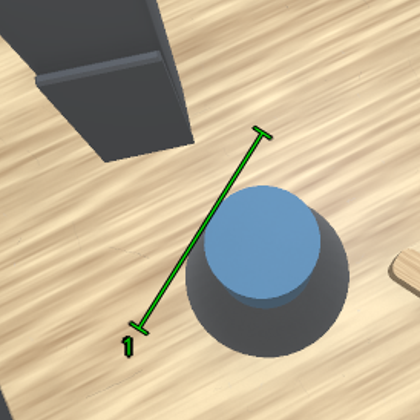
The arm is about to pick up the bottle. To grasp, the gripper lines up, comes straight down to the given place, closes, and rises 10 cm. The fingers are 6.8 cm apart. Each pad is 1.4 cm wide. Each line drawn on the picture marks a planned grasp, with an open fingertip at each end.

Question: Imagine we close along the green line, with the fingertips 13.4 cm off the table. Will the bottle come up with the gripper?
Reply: No
